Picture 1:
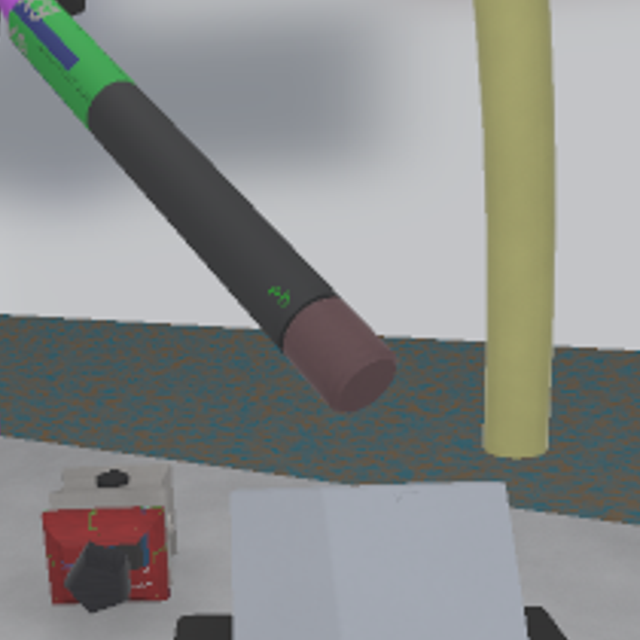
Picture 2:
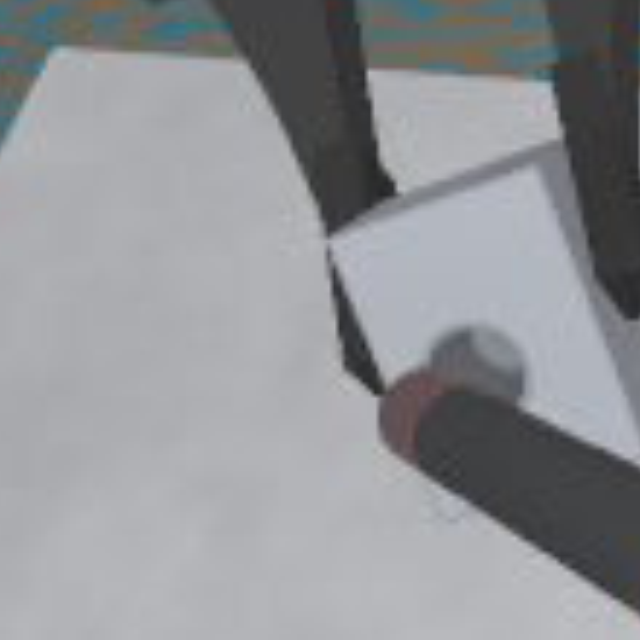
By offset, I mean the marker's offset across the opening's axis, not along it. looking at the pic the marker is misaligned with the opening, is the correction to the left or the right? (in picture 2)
to the right

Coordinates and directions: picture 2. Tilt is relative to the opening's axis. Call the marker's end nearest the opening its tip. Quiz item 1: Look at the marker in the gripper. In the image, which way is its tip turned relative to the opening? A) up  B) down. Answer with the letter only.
B

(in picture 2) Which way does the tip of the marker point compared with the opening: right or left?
Left

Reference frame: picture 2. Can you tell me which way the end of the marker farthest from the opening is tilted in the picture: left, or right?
Right

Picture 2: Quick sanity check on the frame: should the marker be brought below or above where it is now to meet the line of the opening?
Below

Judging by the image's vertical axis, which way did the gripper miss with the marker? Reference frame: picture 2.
Up
